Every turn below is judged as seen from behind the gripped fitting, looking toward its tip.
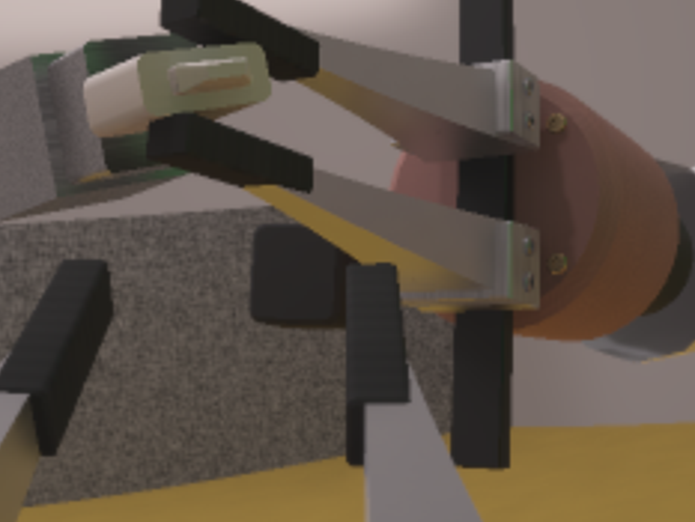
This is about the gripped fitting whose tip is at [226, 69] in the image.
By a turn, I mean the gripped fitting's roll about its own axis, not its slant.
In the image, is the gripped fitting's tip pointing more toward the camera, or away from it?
Toward
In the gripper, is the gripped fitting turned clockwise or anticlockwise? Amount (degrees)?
19° clockwise
